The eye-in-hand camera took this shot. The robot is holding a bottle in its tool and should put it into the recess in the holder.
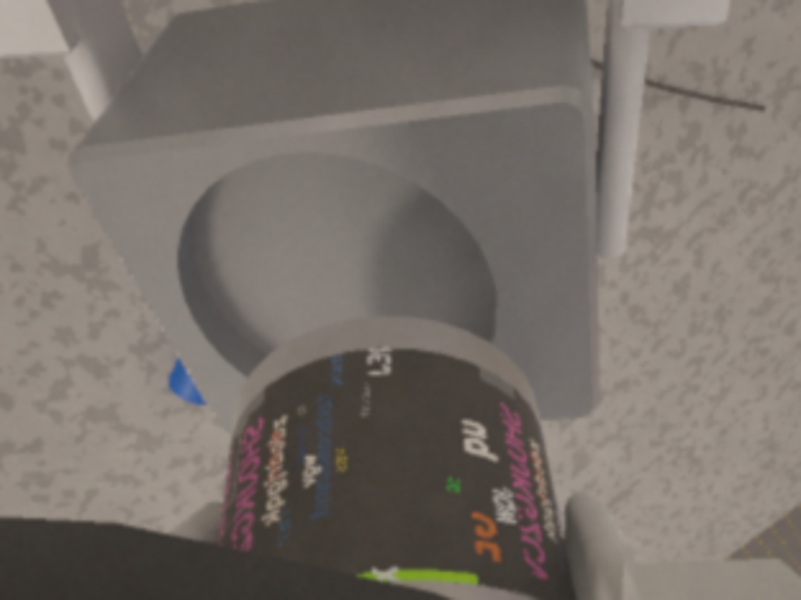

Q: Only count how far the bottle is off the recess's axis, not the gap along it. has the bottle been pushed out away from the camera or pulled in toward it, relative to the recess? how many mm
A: pushed out away from the camera, 4.5 mm

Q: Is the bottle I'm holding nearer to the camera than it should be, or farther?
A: It's farther than it should be.

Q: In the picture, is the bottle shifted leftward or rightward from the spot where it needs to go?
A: It's shifted rightward.

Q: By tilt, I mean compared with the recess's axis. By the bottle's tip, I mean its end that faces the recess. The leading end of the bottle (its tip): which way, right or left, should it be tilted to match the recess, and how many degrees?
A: Right, 9°

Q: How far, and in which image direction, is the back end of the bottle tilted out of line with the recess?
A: 9° to the right
